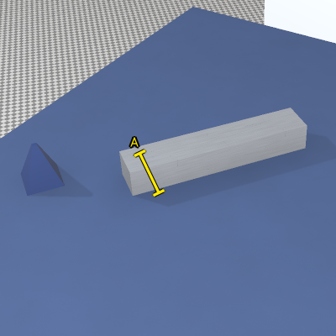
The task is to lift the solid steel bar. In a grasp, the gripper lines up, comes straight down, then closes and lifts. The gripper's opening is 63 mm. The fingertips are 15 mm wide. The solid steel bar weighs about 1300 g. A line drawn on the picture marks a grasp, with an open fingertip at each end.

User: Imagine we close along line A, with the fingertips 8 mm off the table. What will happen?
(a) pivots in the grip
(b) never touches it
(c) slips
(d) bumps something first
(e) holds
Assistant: a
